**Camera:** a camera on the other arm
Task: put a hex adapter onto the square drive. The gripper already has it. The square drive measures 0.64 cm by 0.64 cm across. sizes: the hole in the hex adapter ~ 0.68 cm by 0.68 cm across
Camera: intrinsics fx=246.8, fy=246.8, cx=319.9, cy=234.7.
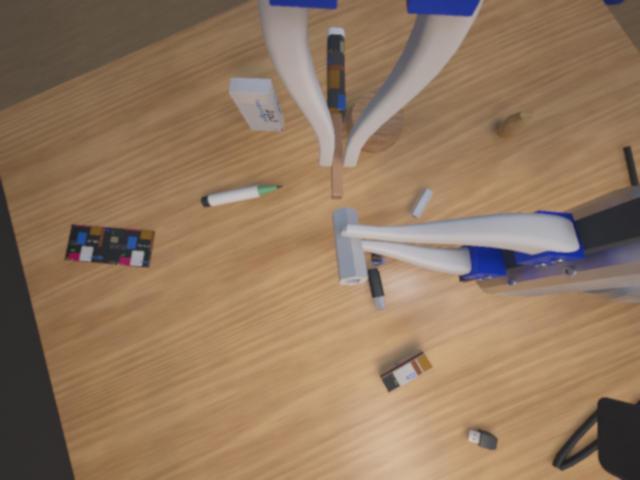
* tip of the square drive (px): (337, 197)
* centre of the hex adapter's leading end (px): (343, 213)
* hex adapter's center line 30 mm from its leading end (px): (350, 264)
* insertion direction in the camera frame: [0.01, -0.95, 0.31]
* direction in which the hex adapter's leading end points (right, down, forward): [-0.08, -0.89, 0.45]
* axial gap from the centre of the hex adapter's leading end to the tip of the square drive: 10.0 mm
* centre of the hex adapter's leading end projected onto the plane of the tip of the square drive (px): (343, 197)
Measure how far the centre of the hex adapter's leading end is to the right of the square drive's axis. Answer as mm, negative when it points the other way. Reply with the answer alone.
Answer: +3.6
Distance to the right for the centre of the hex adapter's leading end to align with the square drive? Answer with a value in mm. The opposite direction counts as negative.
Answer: -3.6
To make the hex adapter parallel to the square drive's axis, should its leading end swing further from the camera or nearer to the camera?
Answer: nearer
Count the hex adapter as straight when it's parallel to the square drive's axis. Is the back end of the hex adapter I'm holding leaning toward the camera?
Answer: Yes.
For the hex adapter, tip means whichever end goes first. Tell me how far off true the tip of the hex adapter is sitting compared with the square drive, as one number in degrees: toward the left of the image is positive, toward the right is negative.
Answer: 6°
